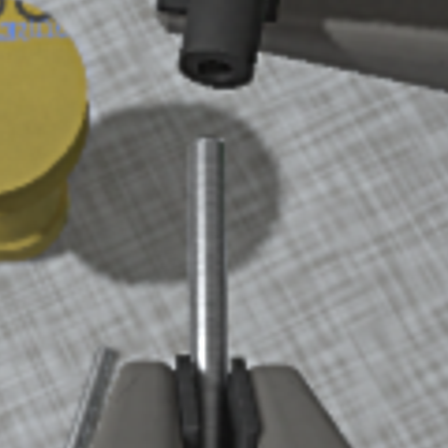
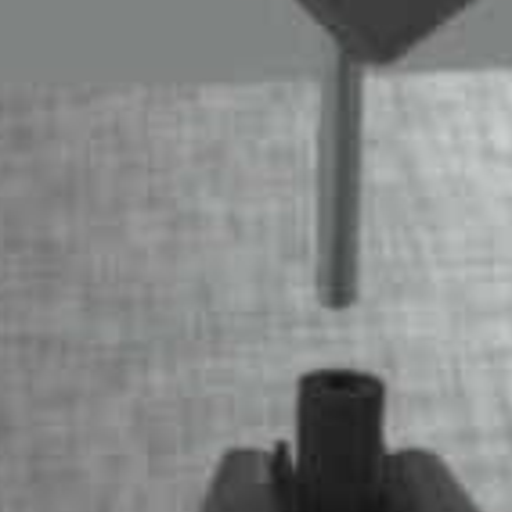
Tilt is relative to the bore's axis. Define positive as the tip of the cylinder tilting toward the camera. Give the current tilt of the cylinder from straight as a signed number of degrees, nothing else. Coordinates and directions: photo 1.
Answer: 2
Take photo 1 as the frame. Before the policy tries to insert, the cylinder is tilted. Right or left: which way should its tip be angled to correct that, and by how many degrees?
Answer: Right, 10 degrees
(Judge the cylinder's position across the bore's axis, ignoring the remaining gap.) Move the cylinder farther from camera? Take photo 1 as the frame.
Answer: No
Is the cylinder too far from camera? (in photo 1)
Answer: Yes
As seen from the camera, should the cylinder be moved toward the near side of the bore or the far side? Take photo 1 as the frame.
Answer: near
